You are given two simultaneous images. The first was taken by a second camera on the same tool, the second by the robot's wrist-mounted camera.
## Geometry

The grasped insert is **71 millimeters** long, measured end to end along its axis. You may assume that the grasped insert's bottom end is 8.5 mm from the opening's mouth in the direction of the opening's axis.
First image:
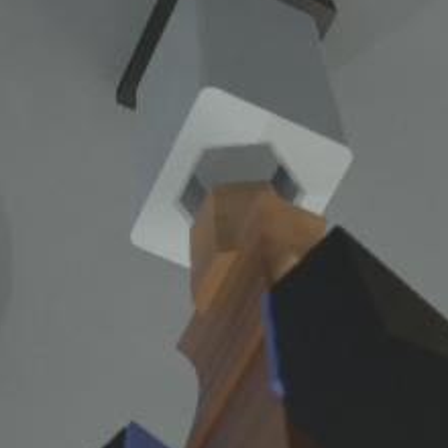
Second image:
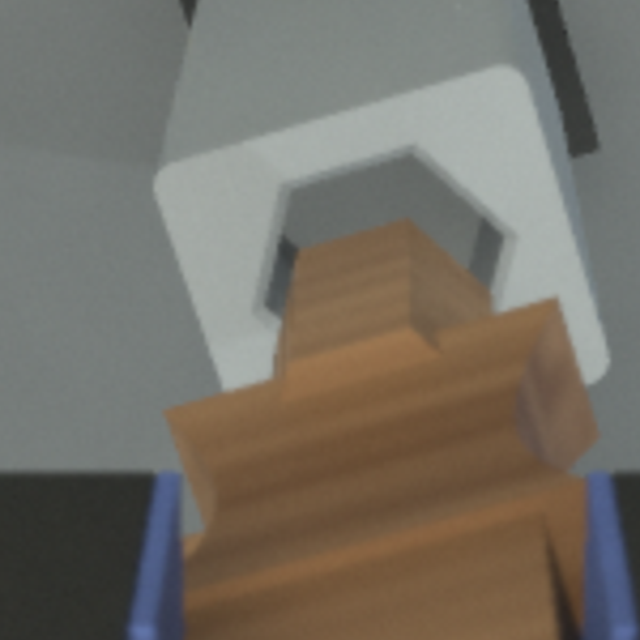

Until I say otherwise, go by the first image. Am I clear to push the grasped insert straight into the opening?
Yes. It's lined up and straight, so slide it straight in.
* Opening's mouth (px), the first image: [239, 197]
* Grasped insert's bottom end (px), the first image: [242, 223]
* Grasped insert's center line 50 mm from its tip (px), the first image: [265, 433]
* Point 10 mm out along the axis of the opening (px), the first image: [242, 229]
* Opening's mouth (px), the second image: [384, 274]
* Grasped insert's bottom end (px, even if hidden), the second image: [382, 319]
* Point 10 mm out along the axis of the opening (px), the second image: [384, 327]
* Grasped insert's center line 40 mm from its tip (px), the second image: [382, 591]
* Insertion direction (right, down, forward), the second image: [0.00, -0.36, 0.93]
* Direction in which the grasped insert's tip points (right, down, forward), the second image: [0.00, -0.36, 0.93]
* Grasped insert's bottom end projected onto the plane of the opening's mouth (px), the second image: [382, 275]
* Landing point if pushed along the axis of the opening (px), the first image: [239, 196]

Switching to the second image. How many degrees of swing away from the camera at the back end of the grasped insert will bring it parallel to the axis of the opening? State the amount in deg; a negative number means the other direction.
0.0
